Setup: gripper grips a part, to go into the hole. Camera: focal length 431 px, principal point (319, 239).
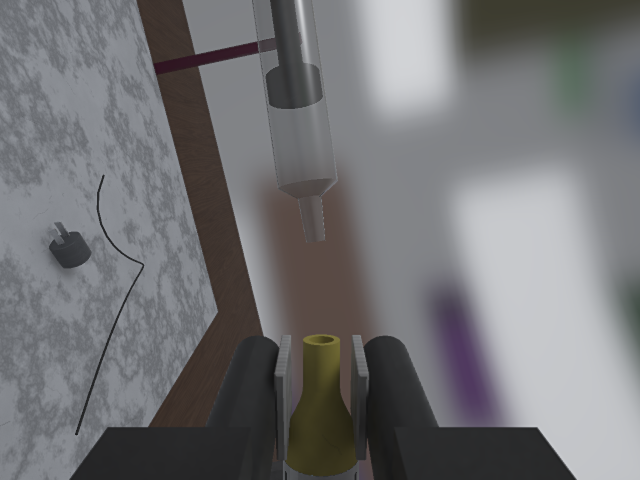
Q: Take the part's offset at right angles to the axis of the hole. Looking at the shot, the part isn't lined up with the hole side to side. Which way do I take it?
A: Right

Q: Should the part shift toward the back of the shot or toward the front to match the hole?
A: Toward the back

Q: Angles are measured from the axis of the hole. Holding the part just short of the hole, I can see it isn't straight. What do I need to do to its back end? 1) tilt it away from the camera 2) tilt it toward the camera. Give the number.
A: 2

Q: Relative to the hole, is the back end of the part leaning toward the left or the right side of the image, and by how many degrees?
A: Toward the left side, 8 degrees

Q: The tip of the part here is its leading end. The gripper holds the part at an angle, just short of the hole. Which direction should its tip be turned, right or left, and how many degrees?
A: Left, 8 degrees

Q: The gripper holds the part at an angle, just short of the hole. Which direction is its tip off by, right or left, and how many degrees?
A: Right, 8 degrees
